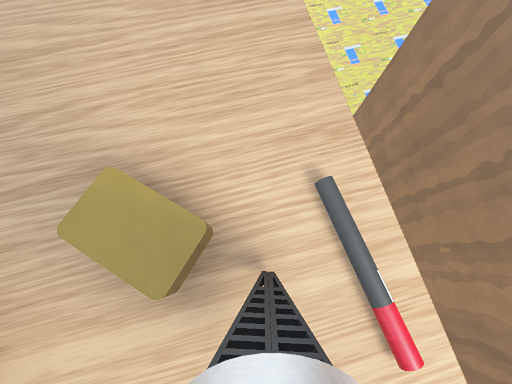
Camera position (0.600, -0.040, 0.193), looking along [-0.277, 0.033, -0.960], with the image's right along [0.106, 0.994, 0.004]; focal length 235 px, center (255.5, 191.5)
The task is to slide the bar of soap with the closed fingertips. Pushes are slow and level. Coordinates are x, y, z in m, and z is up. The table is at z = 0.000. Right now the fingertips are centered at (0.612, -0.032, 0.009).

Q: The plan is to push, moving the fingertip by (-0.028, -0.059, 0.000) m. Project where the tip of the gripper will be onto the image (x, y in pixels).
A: (186, 246)

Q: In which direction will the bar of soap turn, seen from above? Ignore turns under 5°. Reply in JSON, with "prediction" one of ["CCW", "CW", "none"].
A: {"prediction": "none"}

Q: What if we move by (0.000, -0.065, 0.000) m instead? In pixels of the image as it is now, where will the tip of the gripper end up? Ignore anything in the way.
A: (179, 285)
